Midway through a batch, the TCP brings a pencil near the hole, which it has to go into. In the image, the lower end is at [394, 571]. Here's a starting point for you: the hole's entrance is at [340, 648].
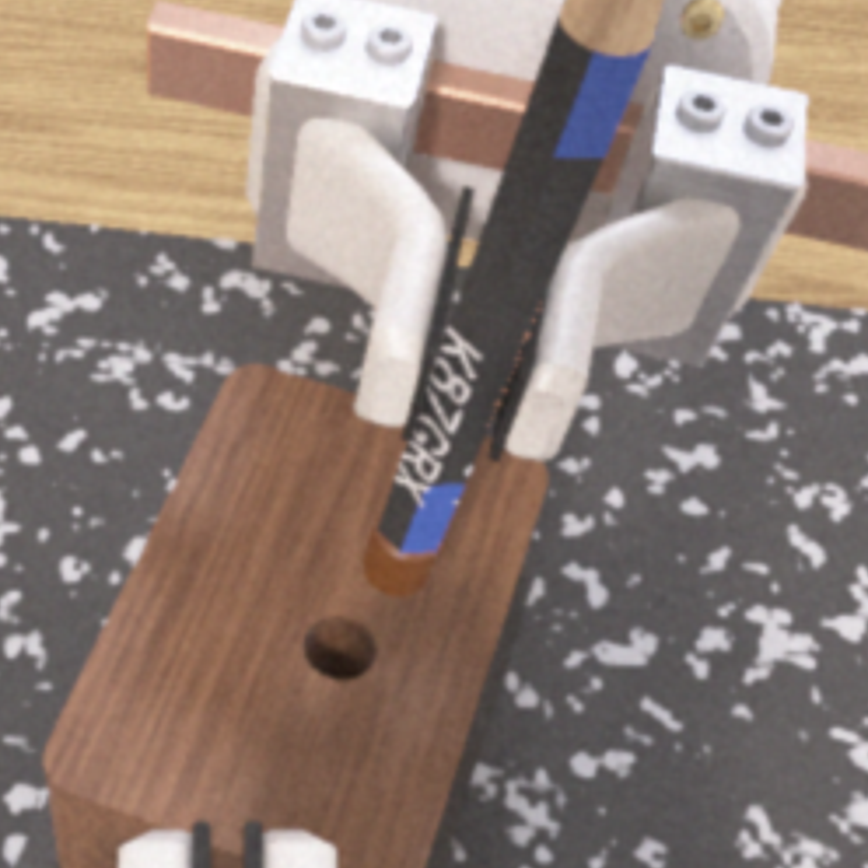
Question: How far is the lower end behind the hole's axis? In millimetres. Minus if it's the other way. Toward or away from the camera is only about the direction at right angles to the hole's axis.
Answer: 4.1

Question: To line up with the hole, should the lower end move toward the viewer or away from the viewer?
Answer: Toward

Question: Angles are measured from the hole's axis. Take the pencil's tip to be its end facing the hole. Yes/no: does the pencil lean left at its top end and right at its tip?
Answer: no

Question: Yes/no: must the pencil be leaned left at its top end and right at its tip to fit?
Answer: yes

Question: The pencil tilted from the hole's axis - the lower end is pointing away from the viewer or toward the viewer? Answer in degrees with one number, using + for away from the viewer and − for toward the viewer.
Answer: -2

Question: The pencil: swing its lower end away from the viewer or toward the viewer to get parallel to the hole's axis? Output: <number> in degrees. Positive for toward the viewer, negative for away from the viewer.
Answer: -2
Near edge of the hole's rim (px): [331, 679]
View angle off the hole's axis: 32°
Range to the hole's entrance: 20.6 cm
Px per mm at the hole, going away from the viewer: 5.5
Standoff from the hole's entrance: 17.3 mm
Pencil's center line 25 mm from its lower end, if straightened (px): [427, 461]
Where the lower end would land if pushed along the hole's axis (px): [375, 634]
